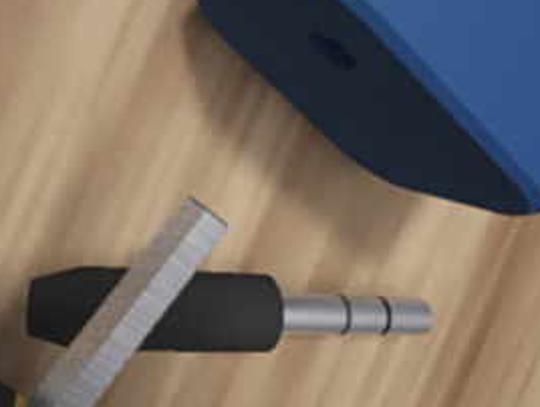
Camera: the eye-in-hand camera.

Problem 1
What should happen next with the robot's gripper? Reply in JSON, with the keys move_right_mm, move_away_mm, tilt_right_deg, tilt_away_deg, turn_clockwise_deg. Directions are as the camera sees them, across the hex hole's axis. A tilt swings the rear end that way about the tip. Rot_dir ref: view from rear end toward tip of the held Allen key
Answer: {"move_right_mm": 0.0, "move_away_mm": 0.0, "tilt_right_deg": 0, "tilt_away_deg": 0, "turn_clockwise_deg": 0}
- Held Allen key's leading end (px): (209, 211)
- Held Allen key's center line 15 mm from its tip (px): (123, 321)
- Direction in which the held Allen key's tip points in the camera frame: [0.62, -0.79, 0.06]
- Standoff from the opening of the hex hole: 22 mm
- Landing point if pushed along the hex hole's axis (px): (331, 51)
